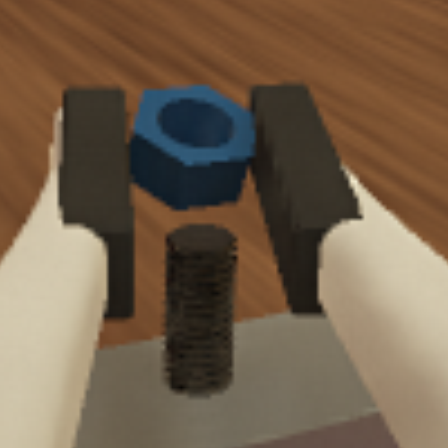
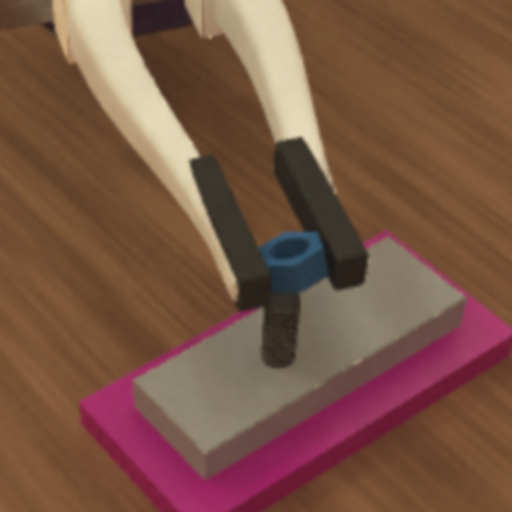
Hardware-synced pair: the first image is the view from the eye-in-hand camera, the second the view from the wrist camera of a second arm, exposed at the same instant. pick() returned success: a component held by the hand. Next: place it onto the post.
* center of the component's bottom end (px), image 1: (184, 170)
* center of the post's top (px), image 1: (201, 236)
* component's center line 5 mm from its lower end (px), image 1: (193, 136)
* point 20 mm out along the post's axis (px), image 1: (204, 67)
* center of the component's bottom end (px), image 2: (295, 276)
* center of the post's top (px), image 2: (282, 298)
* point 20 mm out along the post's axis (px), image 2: (287, 227)
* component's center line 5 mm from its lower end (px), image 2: (290, 256)
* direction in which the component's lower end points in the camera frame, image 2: [0.27, 0.77, 0.57]
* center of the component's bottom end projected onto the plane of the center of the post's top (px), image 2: (293, 301)
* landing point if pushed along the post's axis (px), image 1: (183, 231)
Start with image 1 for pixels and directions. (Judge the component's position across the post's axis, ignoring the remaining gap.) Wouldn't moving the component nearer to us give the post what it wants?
Yes
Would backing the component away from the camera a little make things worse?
Yes
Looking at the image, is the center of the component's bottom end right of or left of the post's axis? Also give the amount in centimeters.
0.20 cm left
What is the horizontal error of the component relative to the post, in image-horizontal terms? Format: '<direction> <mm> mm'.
left 2.0 mm
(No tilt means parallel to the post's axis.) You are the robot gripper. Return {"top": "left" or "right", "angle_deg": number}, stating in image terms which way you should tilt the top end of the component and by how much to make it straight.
{"top": "left", "angle_deg": 10}
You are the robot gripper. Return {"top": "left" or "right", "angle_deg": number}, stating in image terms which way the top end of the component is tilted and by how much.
{"top": "right", "angle_deg": 10}
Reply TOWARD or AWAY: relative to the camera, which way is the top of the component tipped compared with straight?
TOWARD
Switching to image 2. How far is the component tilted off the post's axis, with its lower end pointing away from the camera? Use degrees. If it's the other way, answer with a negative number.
-14
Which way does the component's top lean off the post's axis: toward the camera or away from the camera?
away
